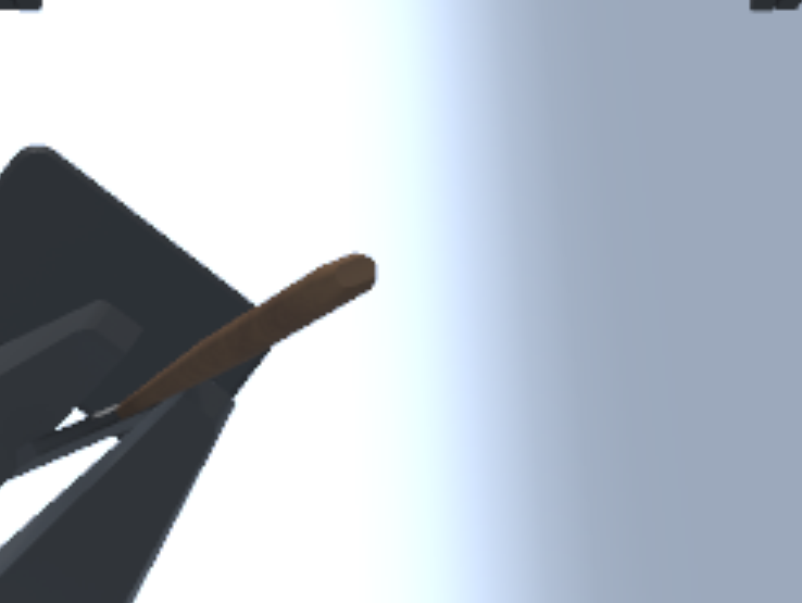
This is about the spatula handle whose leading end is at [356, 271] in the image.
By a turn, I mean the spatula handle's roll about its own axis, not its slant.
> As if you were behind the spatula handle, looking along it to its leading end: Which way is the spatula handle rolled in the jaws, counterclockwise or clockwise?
counterclockwise
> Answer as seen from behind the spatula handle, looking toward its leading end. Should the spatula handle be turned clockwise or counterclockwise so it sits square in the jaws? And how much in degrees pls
clockwise, 30°
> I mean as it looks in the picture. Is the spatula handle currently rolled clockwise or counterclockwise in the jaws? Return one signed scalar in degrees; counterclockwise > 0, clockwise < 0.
-30
